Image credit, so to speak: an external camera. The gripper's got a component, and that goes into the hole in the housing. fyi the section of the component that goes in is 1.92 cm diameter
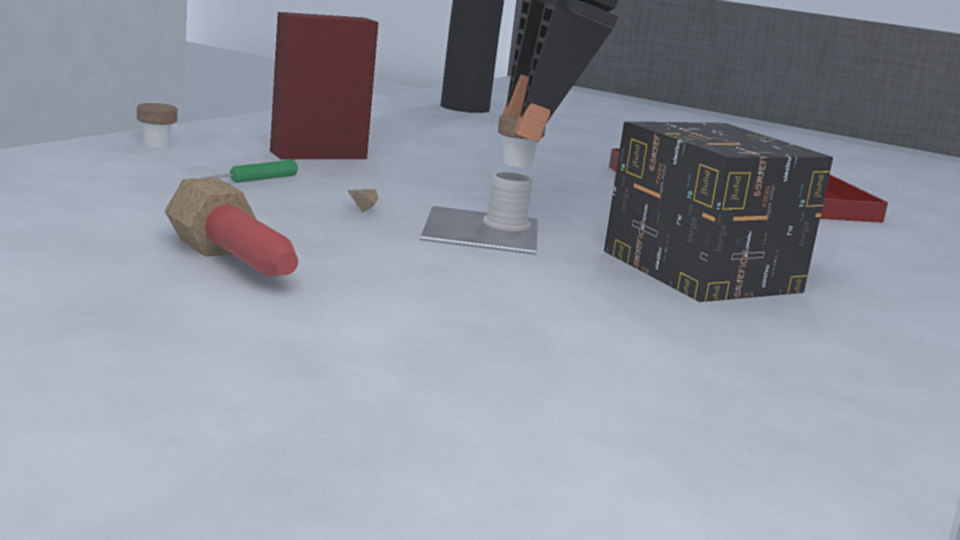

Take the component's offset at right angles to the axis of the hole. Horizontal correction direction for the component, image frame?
left
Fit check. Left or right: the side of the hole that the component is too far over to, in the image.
Right
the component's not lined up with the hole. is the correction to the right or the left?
to the left
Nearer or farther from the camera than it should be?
nearer
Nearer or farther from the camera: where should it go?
farther
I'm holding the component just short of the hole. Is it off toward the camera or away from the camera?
It's off toward the camera.
